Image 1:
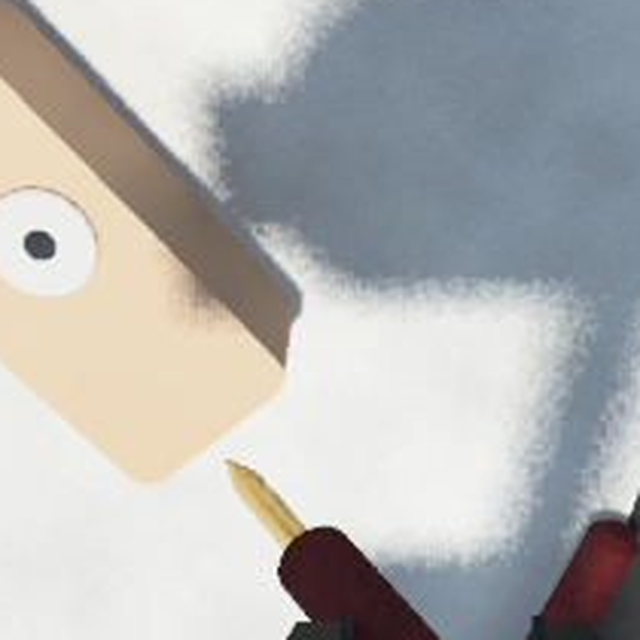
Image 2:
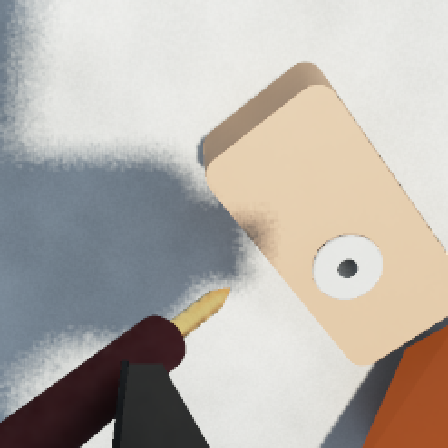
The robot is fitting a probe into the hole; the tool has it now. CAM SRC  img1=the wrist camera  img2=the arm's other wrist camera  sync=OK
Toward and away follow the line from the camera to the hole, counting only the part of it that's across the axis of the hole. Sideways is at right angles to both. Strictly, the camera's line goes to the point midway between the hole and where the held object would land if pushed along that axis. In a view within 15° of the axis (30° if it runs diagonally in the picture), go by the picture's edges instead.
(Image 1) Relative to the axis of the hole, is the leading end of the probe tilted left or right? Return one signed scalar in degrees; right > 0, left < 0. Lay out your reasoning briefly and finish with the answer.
Leading end at (228, 461)
30 mm back along its center line: (328, 577)
If it were straight, that would be at (202, 595)
The difference has a component of 114.9 px right
At about 8.16 px/mm, that's 114.9 / 8.16 = 14.1 mm
Its tail end leans asin(14.1 / 30) = 28° that way, so its leading end points left
Final answer: -28

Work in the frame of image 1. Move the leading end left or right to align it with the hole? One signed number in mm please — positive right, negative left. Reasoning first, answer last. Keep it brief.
Leading end at (228, 461), hole at (39, 245)
Gap along the axis ≈ 38.9 mm
Pushed straight in, it lands at (254, 324)
Its miss has a component of 228.5 px right
Scale that way ≈ 6.78 px/mm
Offset = 228.5 / 6.78 = 33.7 mm
Final answer: -33.7

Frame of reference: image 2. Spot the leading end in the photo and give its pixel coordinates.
(229, 289)

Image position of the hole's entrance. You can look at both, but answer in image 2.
(347, 268)

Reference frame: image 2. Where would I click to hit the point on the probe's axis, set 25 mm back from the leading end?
(164, 339)

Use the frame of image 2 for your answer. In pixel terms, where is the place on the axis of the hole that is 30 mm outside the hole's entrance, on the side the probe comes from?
(370, 326)

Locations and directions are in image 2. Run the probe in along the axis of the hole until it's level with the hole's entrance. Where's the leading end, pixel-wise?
(221, 217)
